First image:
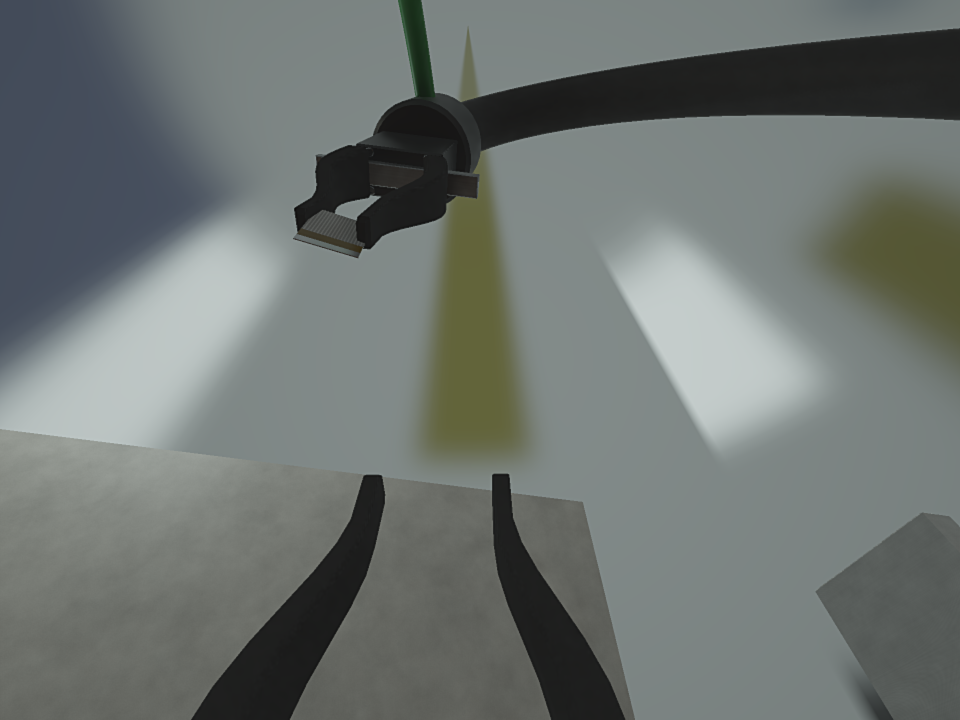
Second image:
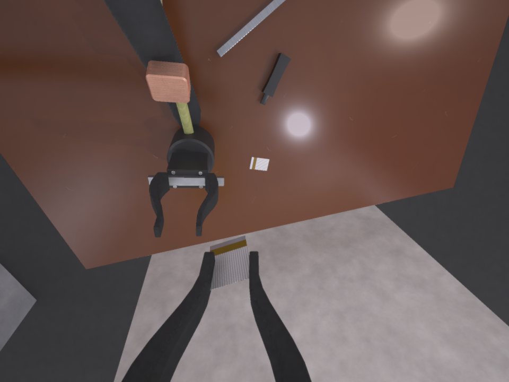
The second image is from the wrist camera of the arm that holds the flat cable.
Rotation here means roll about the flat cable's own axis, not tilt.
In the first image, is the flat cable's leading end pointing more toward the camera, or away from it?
Toward
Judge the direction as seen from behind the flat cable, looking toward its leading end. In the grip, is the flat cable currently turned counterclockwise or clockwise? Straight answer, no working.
Counterclockwise
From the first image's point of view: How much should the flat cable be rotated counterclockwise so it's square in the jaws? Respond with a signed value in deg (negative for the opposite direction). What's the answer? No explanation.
14
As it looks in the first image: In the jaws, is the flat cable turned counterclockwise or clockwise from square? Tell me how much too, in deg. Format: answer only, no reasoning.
Clockwise, 14 degrees
